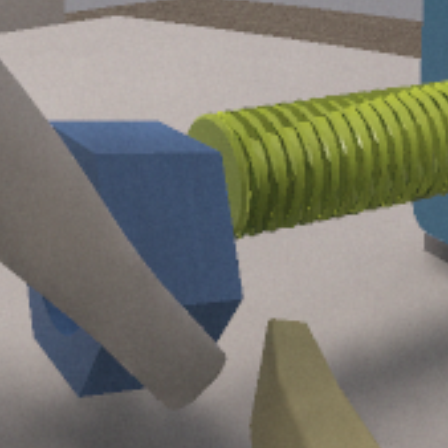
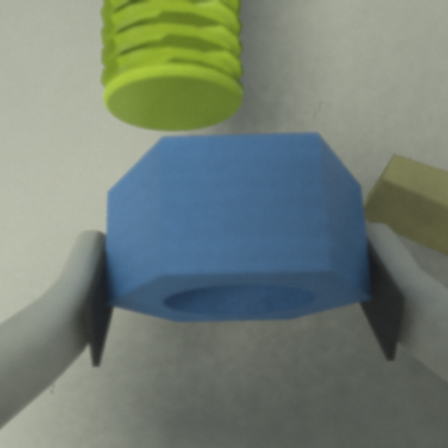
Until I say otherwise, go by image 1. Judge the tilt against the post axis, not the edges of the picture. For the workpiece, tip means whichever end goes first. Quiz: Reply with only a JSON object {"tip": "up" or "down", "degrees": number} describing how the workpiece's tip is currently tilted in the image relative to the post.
{"tip": "down", "degrees": 7}
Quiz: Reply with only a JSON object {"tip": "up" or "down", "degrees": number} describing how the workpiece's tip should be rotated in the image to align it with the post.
{"tip": "up", "degrees": 7}
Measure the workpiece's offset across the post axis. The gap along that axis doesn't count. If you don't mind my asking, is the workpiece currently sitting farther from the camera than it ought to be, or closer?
closer
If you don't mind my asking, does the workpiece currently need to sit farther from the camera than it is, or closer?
farther
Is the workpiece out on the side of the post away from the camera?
No
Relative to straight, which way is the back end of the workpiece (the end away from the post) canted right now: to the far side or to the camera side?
Camera side
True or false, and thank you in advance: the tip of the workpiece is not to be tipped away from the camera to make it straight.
True
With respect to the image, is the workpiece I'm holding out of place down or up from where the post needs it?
down
